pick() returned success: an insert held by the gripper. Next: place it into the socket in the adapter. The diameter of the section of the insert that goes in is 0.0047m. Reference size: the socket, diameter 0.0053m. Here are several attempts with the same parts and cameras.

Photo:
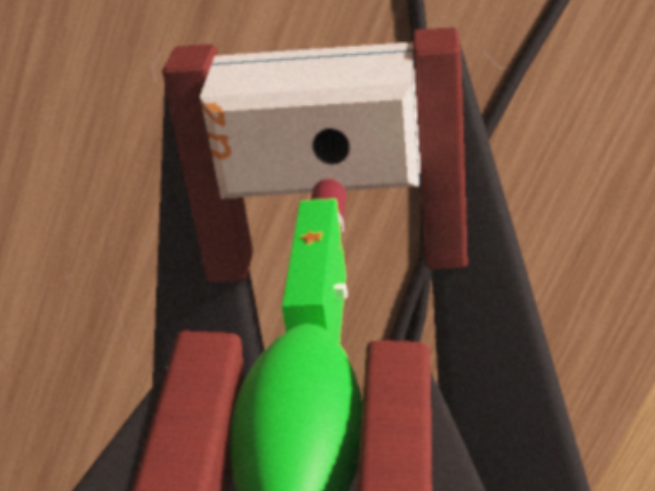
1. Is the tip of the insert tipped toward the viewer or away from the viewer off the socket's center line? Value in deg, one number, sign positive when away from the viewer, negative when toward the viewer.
0

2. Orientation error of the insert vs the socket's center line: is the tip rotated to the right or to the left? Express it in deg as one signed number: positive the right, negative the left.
0

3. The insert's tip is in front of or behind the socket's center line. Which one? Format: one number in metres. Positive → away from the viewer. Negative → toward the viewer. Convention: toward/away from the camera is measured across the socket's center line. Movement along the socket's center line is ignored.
0.0035

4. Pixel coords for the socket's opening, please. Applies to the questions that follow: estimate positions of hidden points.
[331, 146]

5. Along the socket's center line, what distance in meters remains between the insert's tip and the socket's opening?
0.0069 m

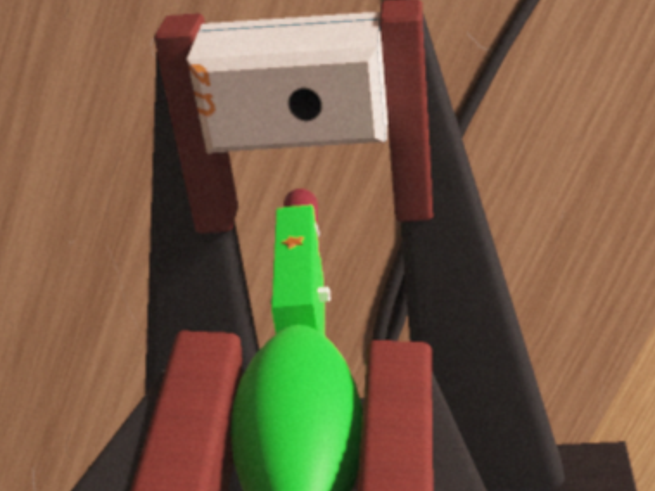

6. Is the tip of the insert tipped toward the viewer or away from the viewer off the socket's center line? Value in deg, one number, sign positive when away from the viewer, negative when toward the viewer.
3

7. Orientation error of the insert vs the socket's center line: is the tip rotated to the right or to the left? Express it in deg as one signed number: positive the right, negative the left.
-4

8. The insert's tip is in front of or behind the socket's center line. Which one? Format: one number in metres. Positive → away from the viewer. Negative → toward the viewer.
0.0018

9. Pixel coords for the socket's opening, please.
[305, 104]

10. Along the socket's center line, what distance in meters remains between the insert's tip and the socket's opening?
0.0271 m

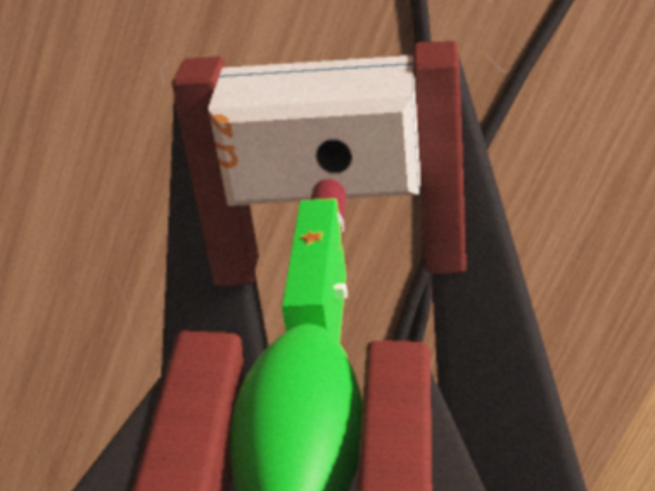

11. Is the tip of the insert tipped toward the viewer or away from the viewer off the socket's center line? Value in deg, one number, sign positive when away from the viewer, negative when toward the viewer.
0

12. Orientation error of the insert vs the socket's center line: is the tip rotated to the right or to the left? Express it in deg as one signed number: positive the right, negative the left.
0

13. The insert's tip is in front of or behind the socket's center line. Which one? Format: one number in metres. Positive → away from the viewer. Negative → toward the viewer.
0.0000

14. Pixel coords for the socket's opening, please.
[334, 156]

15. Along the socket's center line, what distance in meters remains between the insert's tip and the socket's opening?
0.0112 m

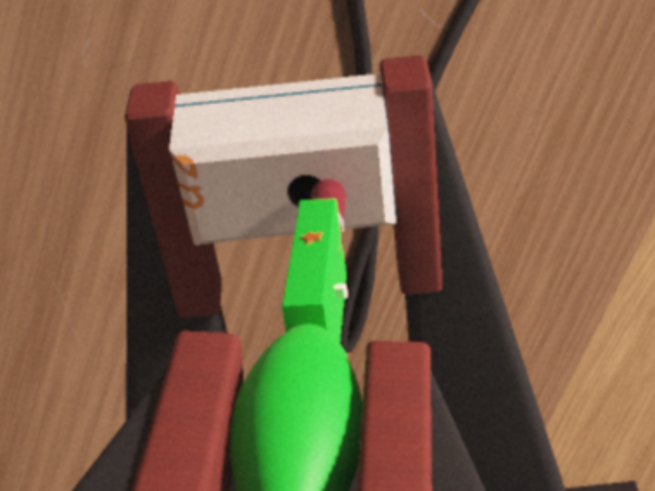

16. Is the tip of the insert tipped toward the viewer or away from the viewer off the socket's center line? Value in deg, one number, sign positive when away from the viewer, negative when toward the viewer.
4

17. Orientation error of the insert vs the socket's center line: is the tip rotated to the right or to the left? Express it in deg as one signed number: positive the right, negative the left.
5

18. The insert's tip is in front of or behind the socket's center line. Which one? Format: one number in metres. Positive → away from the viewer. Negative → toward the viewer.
0.0002

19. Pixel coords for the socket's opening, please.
[306, 192]

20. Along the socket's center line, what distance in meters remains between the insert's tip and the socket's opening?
0.0004 m

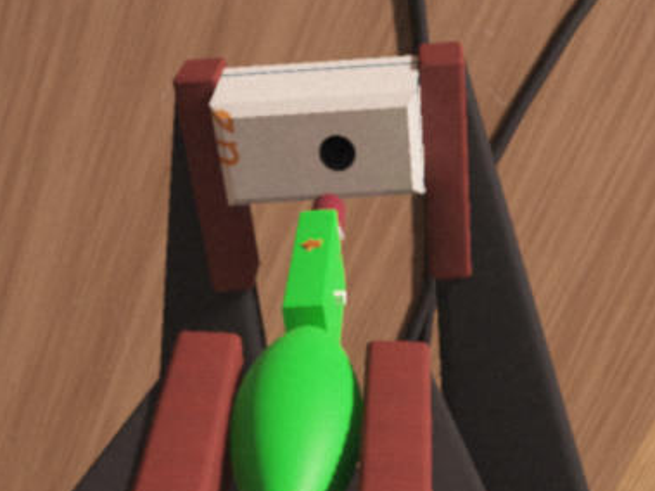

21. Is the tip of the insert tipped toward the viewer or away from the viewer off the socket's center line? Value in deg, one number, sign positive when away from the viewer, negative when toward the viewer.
0

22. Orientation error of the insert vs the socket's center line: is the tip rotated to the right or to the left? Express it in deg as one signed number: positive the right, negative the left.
0

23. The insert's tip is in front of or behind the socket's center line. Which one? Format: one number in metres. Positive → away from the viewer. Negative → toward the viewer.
0.0043

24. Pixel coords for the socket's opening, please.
[337, 153]

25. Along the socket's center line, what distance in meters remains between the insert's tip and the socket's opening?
0.0088 m

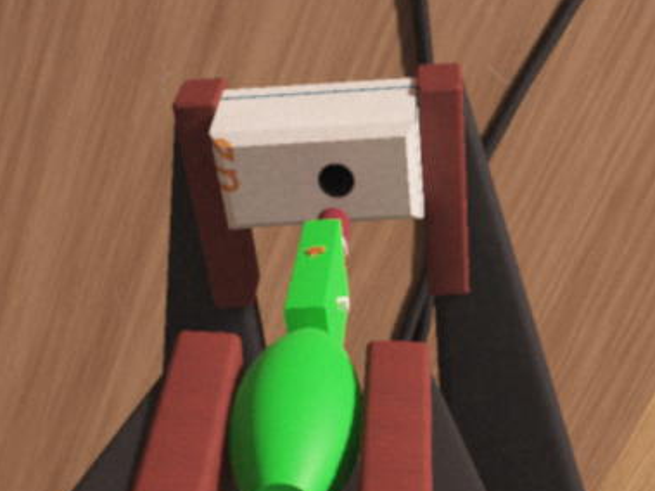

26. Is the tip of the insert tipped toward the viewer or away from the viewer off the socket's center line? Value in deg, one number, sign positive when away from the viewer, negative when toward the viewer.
6

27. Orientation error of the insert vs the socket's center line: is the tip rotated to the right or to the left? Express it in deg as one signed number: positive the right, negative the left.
1

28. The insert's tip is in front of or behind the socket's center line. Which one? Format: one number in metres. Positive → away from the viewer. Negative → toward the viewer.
0.0023

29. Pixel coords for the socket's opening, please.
[336, 180]

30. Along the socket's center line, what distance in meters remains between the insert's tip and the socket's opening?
0.0078 m

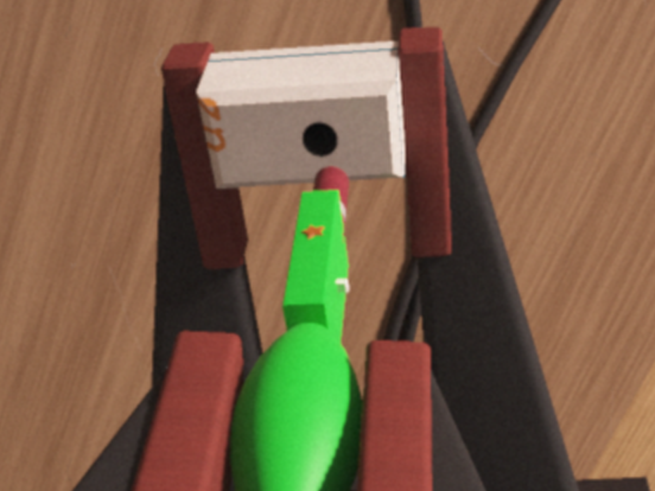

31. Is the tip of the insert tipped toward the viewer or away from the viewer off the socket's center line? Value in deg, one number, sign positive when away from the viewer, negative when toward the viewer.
-3

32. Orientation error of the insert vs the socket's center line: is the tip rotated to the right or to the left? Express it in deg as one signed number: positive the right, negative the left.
0

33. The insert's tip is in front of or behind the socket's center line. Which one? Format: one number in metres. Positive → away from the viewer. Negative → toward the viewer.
-0.0019

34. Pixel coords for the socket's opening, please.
[320, 139]

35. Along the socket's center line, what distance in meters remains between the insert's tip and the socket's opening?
0.0157 m

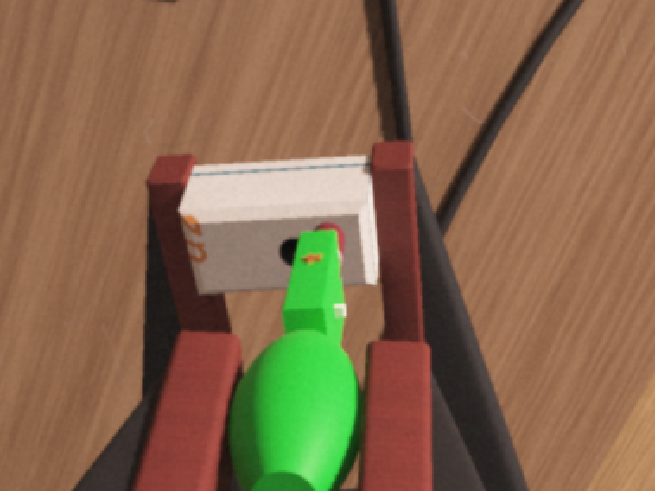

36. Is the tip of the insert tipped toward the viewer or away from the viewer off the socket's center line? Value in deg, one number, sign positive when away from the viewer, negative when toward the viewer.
9

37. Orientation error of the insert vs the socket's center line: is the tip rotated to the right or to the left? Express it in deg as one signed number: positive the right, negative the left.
1

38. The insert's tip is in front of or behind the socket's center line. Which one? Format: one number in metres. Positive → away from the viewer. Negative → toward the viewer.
-0.0105

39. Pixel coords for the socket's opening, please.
[296, 252]

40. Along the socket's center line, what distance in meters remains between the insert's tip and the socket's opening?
0.0124 m
